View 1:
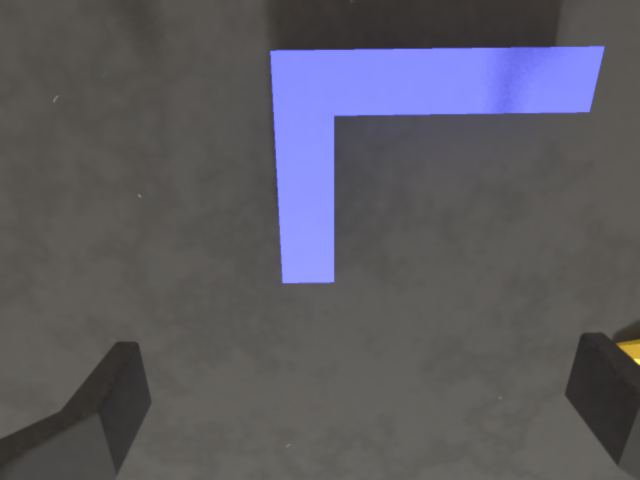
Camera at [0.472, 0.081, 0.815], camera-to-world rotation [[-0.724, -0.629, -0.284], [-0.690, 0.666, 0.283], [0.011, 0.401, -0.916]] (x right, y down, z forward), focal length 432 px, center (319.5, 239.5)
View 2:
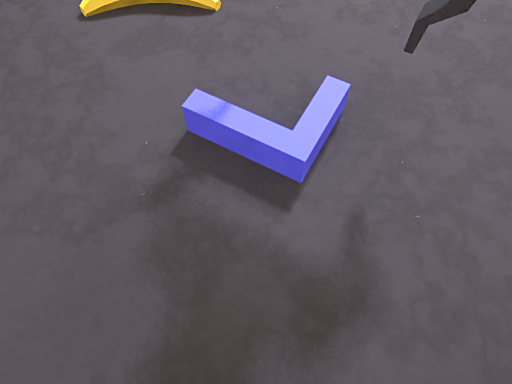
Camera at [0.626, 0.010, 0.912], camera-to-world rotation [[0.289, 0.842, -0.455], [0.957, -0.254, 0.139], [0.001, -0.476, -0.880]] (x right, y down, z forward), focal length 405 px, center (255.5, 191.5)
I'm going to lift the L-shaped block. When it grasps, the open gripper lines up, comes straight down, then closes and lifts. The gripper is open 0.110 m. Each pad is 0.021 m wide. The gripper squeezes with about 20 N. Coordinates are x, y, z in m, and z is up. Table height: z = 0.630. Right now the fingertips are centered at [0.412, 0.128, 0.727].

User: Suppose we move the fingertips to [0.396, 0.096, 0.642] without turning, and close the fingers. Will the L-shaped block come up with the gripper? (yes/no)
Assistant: no

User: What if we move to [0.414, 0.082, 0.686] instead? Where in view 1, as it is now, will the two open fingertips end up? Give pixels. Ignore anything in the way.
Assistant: [273, 196] and [625, 190]

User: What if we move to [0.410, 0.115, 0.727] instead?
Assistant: [180, 348] and [619, 340]

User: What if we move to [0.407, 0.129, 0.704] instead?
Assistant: [183, 333] and [538, 326]
